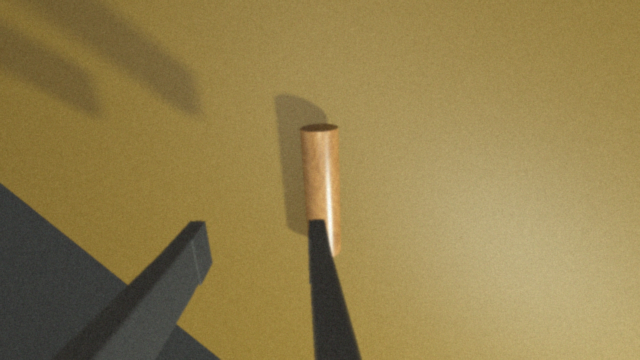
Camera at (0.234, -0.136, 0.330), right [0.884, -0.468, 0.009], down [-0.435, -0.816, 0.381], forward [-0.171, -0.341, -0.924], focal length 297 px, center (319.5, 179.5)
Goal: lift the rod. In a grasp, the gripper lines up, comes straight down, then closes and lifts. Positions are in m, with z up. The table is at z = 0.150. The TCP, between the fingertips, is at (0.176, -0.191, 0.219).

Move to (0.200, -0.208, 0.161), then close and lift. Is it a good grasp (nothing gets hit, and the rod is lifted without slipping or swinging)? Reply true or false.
true

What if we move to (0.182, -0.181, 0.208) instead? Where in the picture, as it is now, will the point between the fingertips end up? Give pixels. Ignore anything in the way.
(262, 207)

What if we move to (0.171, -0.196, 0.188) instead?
(267, 219)

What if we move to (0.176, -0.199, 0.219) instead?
(269, 256)

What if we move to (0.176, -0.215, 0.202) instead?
(290, 256)
